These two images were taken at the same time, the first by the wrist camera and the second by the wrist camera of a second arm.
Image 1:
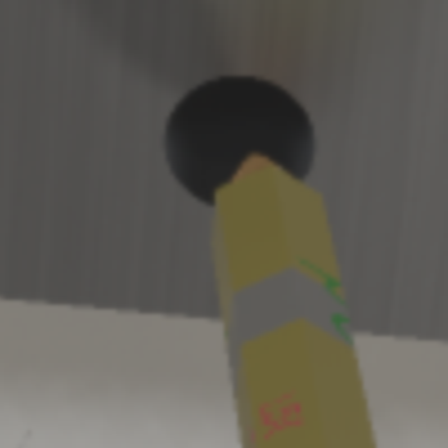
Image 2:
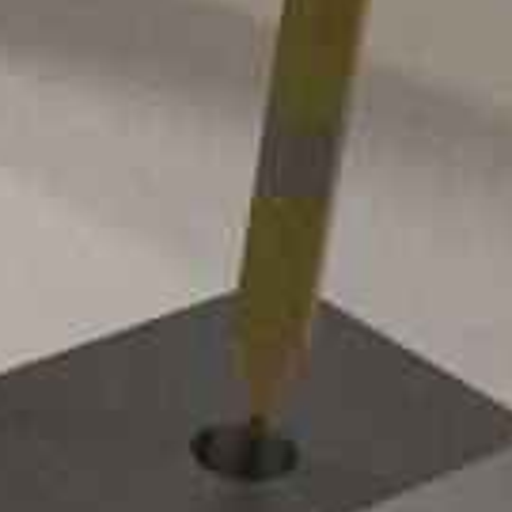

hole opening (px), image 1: (239, 144)
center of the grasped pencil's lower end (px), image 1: (255, 157)
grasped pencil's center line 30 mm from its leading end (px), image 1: (292, 363)
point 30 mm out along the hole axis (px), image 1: (220, 364)
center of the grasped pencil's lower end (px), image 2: (255, 432)
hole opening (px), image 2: (244, 451)
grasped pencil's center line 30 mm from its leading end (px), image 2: (305, 130)
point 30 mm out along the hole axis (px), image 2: (280, 162)
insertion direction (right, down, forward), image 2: [-0.11, 0.84, 0.53]
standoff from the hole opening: 1.7 mm
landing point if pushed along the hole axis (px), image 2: (253, 448)
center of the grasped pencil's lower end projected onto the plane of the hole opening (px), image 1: (256, 146)
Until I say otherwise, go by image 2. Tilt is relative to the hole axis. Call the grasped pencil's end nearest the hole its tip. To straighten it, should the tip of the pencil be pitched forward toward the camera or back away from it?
The tip should be pitched back away from the camera.
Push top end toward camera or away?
toward
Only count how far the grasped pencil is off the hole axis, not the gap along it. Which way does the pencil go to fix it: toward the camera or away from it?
Toward the camera, 0.8 mm.
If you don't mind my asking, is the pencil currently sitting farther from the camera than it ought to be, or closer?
farther
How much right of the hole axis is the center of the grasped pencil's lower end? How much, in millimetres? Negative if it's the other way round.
0.8
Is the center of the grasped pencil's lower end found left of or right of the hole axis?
right
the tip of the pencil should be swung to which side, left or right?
right
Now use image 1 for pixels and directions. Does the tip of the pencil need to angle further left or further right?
Further right
